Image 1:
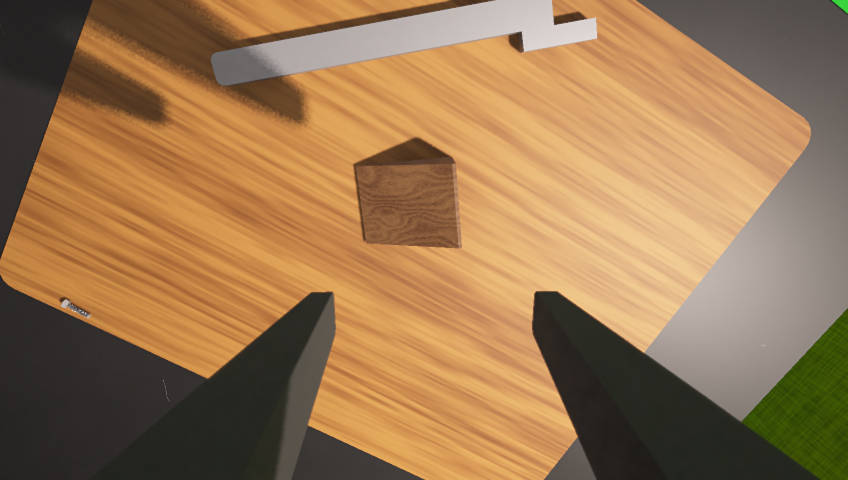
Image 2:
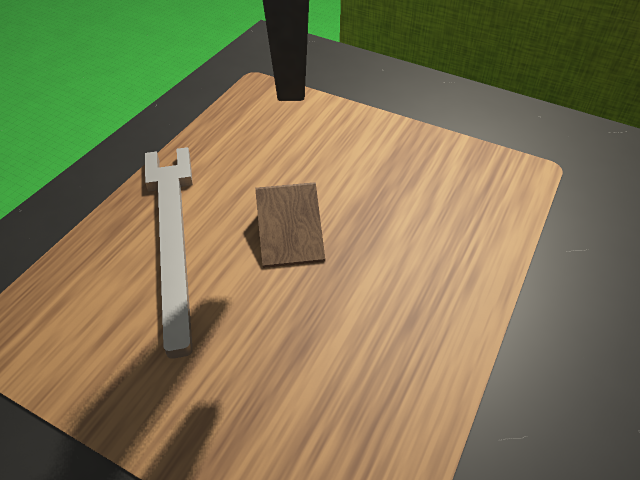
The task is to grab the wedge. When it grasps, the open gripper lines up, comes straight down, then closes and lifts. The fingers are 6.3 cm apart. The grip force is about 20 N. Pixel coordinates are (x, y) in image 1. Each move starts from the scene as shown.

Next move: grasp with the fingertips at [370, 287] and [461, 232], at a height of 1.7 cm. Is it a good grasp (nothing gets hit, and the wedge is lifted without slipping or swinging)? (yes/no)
no

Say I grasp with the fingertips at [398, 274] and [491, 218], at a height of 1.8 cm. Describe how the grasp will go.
It slips out as the fingers close.

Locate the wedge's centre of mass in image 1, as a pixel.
[421, 202]
